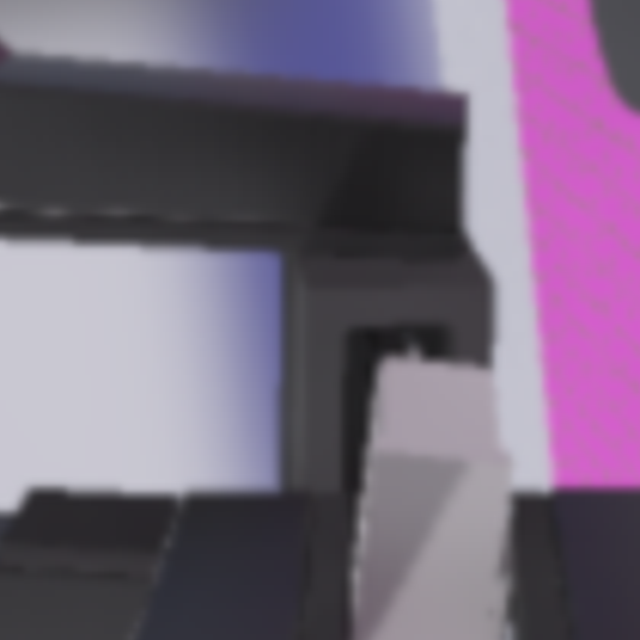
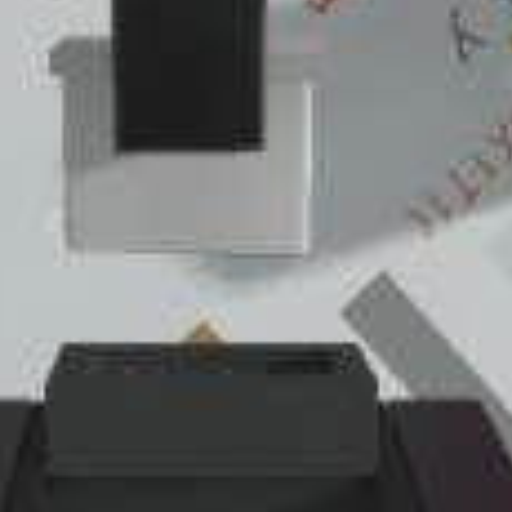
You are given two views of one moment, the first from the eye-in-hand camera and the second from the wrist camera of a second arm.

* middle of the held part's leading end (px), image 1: [421, 490]
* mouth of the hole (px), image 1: [397, 449]
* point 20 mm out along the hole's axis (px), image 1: [439, 573]
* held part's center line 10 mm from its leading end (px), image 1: [422, 556]
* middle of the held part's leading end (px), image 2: [190, 240]
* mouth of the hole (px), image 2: [211, 361]
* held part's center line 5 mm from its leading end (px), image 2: [189, 185]
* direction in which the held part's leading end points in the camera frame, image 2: [0.00, 0.97, 0.26]
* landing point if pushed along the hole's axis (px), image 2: [190, 360]
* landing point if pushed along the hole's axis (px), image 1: [399, 428]
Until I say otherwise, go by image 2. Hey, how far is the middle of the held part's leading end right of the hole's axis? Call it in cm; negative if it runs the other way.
-0.19
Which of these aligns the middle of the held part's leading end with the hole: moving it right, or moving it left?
right
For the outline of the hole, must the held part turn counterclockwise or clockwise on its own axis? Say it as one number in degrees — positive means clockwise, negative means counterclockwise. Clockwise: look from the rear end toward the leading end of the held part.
-5
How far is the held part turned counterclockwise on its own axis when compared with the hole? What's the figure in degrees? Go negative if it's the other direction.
-5
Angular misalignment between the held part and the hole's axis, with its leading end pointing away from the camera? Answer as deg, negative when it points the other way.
+9
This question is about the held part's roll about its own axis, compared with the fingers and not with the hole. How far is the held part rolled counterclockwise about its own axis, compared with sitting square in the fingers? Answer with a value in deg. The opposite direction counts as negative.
-7
